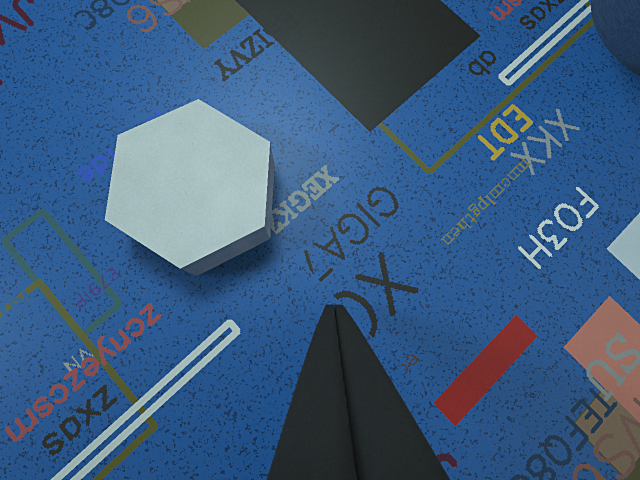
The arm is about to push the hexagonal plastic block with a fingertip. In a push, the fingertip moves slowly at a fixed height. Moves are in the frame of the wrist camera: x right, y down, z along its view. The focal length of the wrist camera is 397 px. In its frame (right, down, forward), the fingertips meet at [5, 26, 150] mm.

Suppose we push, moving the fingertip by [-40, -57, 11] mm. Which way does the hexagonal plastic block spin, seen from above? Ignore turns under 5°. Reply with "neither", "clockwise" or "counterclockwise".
counterclockwise

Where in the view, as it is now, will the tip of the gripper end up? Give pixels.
[234, 163]

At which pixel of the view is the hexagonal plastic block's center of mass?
[197, 189]

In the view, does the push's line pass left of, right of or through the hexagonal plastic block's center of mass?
Right of it
